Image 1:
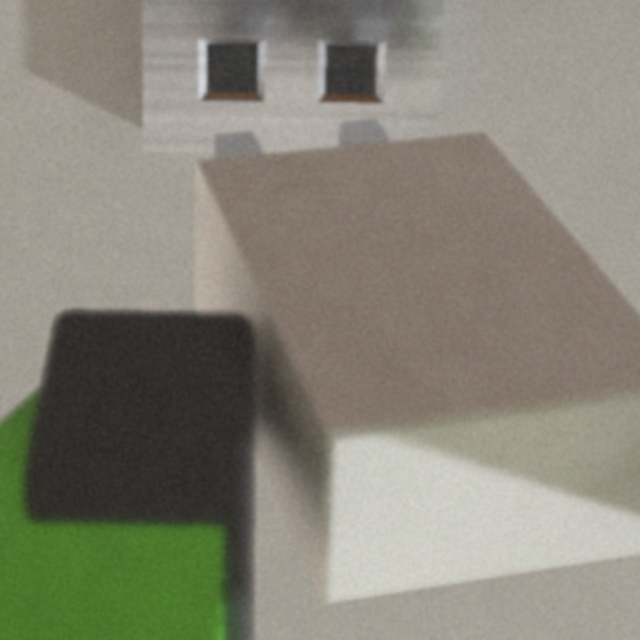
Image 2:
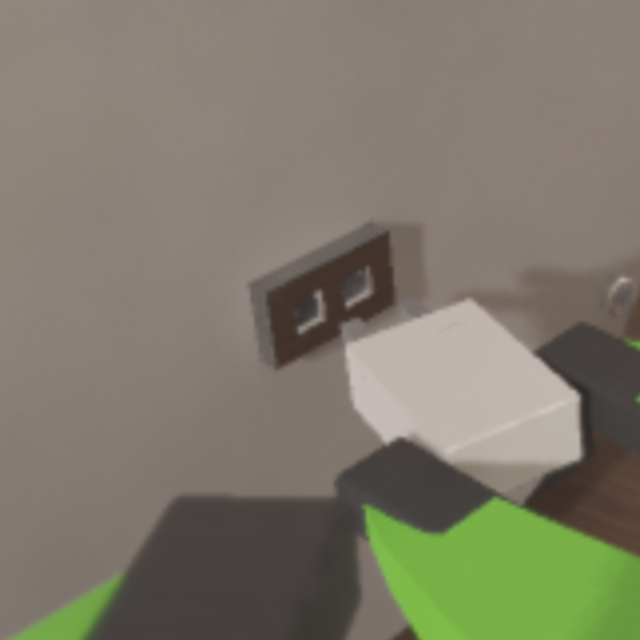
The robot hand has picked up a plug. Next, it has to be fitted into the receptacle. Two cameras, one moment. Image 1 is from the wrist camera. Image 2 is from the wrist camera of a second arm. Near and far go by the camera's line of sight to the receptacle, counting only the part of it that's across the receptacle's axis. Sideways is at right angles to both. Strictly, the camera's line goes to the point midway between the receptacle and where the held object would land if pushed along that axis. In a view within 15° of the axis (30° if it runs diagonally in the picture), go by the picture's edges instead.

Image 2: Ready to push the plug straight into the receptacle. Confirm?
Not yet. Tilt the plug's rear end 9 degrees toward the top of the picture and 11 degrees to the far side, pivoting on its tip. Move the plug 0.7 mm toward the bottom of the picture and 0.9 mm to the far side. Then slide it straight in.
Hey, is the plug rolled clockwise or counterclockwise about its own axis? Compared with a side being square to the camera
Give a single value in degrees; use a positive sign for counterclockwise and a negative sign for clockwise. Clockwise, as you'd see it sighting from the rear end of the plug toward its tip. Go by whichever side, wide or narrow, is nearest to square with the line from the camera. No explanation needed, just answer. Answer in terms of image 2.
-30
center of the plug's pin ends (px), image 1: (295, 143)
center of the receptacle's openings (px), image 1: (291, 71)
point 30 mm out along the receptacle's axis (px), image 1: (303, 295)
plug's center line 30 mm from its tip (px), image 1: (469, 427)
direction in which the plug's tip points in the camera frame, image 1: [-0.23, -0.35, 0.91]
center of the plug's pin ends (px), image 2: (379, 318)
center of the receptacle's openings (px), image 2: (333, 299)
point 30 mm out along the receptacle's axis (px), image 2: (493, 389)
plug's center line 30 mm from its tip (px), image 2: (494, 433)
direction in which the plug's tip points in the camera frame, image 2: [-0.59, -0.38, 0.71]
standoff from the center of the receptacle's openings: 9.2 mm
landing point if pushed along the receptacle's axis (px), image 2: (332, 292)
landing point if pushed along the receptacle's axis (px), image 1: (292, 86)
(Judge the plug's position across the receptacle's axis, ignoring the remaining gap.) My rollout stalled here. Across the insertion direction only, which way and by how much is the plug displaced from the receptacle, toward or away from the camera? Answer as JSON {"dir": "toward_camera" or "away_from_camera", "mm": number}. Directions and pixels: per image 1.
{"dir": "away_from_camera", "mm": 1.1}
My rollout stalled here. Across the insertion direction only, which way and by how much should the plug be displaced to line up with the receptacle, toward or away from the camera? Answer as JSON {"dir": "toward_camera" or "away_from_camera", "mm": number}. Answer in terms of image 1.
{"dir": "toward_camera", "mm": 1.1}
